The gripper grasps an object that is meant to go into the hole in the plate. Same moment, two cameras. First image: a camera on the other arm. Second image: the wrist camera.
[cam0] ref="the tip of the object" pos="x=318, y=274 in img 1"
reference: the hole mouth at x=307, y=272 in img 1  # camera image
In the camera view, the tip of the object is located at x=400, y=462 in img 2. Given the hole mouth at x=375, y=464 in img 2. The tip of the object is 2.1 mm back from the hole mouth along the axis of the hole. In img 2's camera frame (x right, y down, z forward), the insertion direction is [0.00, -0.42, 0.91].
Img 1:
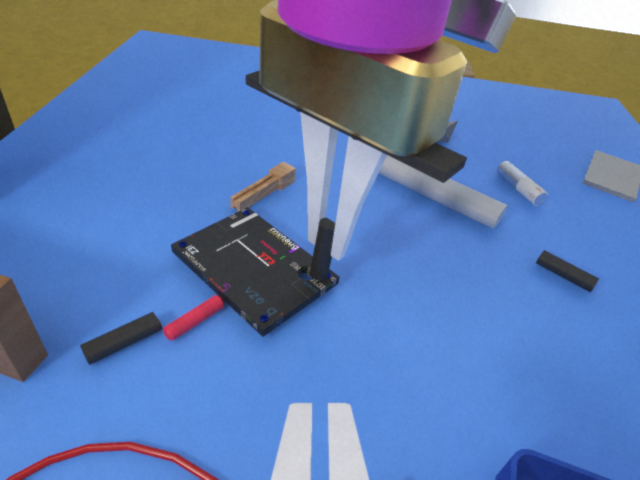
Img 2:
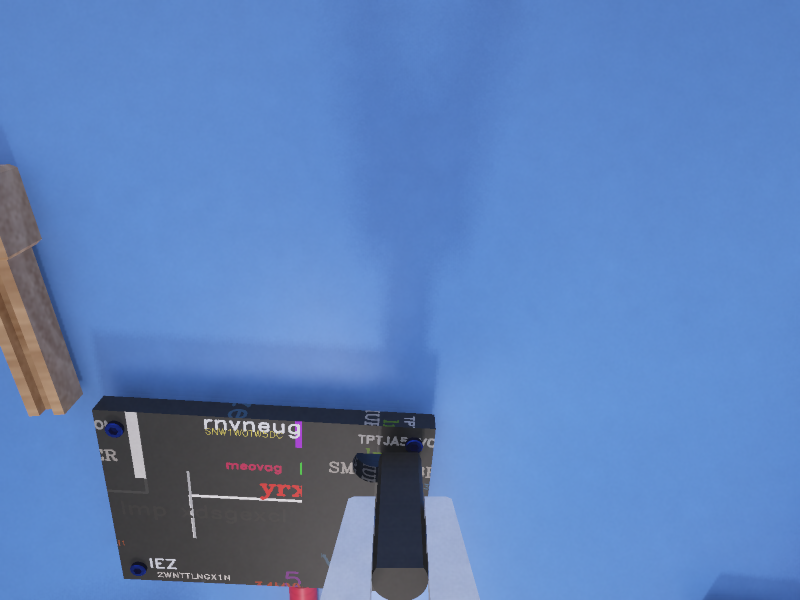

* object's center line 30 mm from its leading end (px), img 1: x=326, y=236
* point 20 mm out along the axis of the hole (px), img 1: x=310, y=249

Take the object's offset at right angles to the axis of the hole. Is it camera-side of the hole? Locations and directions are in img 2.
Yes.

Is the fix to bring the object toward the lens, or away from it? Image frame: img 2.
Away from the lens, 2.8 mm.

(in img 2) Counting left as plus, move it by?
6.8 mm

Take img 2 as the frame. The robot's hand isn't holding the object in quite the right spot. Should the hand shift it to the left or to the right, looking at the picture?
It should shift it to the left.
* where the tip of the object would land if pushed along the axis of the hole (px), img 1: x=318, y=276

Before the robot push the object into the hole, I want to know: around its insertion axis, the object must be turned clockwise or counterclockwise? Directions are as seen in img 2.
Clockwise
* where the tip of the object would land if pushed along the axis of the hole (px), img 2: x=400, y=457

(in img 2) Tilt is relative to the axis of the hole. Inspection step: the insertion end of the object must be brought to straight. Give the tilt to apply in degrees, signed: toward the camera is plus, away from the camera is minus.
5°

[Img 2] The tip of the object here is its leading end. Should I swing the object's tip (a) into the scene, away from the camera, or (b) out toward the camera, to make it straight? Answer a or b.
b
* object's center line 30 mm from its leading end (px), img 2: x=400, y=544
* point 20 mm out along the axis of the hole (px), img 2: x=372, y=520
